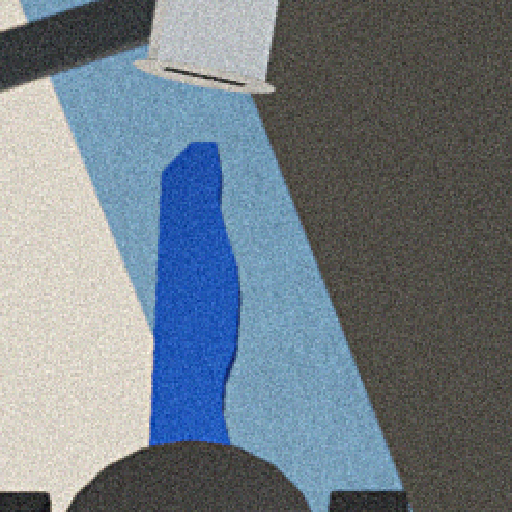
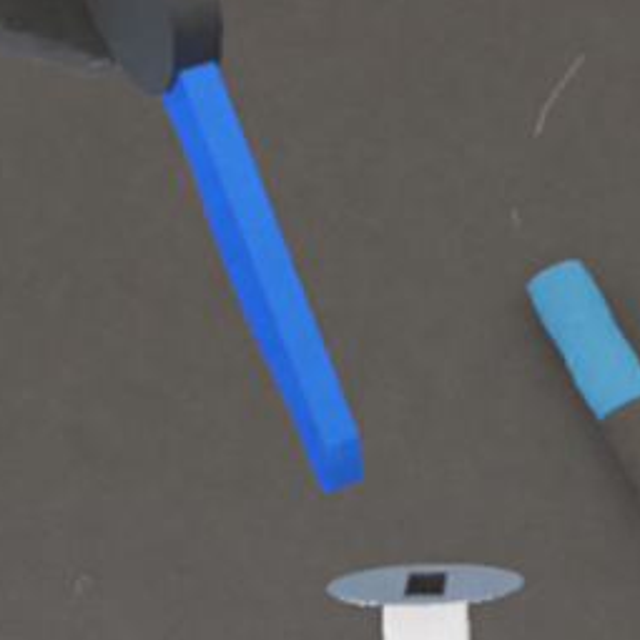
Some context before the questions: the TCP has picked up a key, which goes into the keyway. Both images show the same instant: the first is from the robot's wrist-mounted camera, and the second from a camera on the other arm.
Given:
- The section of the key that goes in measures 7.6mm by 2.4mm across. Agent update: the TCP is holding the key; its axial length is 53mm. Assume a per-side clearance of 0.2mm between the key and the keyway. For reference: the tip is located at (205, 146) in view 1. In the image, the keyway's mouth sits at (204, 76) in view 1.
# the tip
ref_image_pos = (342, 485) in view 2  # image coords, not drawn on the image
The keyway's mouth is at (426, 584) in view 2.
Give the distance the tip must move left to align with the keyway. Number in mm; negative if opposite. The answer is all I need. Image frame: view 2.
-5.4
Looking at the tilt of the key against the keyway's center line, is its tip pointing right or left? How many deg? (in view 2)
right, 18°
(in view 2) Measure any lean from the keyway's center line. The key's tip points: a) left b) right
b
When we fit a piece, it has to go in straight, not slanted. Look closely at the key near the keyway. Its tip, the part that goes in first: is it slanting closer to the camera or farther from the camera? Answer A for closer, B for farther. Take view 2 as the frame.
A
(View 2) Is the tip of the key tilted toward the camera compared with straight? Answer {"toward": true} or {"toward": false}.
{"toward": true}
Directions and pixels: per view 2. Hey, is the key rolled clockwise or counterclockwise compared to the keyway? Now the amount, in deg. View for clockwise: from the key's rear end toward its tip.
counterclockwise, 22°
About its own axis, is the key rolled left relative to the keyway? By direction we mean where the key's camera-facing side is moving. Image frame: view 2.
no
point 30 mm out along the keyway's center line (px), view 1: (154, 384)
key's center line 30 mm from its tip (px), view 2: (180, 65)
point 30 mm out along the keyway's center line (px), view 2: (410, 147)
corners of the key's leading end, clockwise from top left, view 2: (322, 491), (354, 479), (363, 478), (331, 490)
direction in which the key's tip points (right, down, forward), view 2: [0.33, 0.93, 0.16]
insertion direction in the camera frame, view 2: [0.01, 0.98, 0.18]
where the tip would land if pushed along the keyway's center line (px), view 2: (347, 587)
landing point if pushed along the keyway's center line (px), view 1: (217, 70)
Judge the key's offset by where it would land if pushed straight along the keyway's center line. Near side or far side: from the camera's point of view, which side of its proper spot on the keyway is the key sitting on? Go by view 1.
Near side
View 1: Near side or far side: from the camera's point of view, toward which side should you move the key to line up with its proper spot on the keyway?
Far side
